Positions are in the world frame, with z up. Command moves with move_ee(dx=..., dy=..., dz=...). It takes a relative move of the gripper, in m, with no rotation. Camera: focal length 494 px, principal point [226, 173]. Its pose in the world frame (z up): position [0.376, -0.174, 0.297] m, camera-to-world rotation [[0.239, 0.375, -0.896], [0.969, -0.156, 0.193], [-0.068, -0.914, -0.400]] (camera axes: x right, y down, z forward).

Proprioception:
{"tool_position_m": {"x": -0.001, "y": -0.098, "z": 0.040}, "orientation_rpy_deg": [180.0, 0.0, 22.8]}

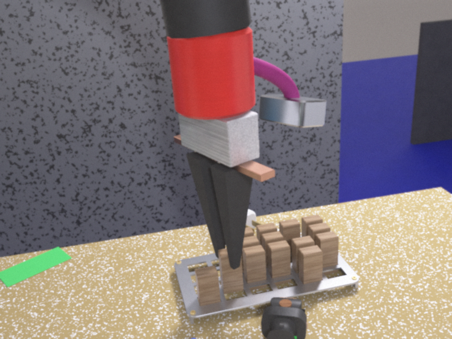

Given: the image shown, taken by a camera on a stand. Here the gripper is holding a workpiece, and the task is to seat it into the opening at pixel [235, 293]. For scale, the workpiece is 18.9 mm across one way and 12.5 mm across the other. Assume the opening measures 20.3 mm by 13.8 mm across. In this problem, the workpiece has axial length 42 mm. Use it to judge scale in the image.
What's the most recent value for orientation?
[180.0, 0.0, 22.8]
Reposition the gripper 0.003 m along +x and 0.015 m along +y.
move_ee(dx=0.003, dy=0.015, dz=0.000)
